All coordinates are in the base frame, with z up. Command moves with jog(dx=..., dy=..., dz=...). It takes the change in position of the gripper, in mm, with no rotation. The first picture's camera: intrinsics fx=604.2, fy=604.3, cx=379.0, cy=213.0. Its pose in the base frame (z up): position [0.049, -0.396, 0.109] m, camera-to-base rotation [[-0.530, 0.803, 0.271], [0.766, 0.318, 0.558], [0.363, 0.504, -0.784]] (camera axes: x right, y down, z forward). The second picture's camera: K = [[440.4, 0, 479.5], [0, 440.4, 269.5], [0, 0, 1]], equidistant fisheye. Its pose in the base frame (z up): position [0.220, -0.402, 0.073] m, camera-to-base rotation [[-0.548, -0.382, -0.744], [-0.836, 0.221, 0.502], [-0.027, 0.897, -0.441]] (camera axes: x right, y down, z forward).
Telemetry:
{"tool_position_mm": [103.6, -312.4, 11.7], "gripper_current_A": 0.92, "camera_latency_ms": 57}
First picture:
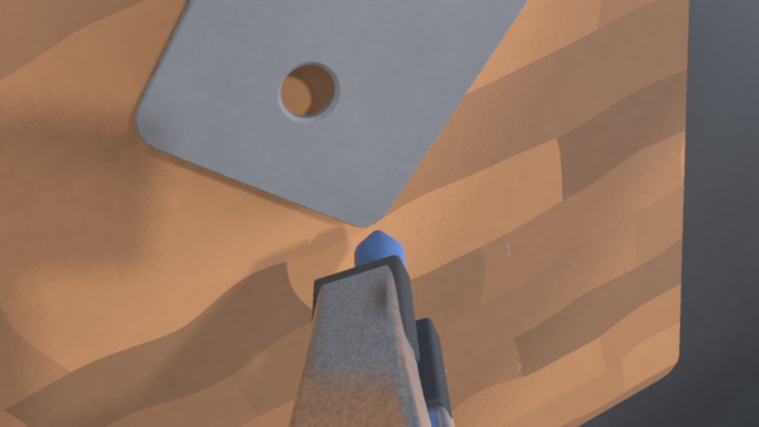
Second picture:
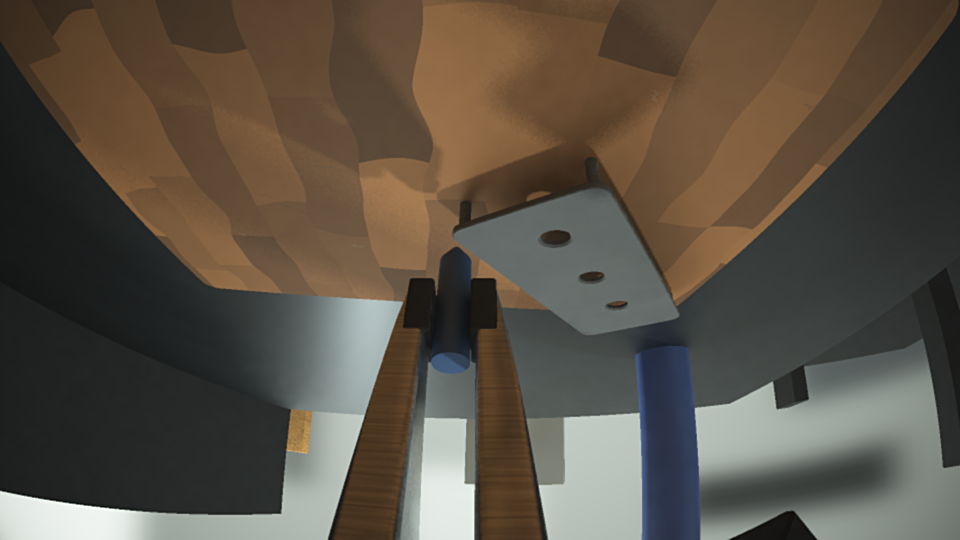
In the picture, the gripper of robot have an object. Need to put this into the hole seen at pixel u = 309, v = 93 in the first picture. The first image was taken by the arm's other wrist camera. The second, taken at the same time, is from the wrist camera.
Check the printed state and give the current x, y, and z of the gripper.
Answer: [103.6, -312.4, 11.7]
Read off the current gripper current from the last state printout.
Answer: 0.92 A
